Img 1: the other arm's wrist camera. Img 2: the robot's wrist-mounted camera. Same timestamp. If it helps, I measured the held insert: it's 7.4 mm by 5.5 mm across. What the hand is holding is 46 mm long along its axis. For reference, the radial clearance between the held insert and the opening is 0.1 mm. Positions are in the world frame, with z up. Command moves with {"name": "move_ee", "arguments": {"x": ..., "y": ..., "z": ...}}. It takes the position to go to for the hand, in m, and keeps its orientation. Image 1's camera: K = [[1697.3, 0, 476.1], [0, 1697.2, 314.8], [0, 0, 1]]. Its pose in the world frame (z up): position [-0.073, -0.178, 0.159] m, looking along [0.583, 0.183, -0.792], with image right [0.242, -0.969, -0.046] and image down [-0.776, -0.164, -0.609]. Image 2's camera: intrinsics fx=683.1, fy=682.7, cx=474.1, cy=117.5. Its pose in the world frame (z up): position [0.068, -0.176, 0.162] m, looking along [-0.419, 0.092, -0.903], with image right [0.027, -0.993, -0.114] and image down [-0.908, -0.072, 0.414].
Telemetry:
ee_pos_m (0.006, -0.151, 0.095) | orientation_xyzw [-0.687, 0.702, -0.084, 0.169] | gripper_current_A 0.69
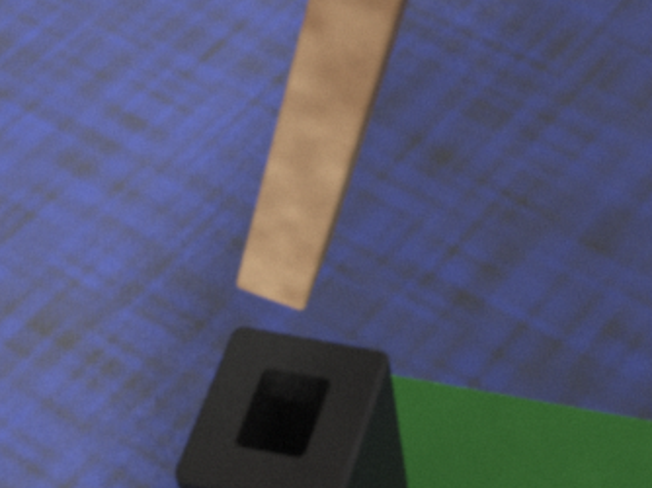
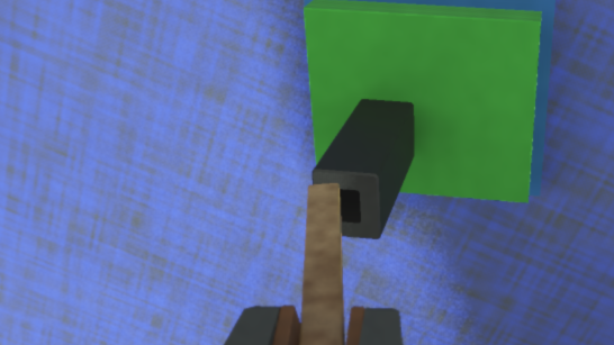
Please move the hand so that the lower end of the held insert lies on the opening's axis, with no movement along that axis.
{"name": "move_ee", "arguments": {"x": -0.001, "y": -0.152, "z": 0.095}}

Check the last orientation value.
[-0.687, 0.702, -0.084, 0.169]
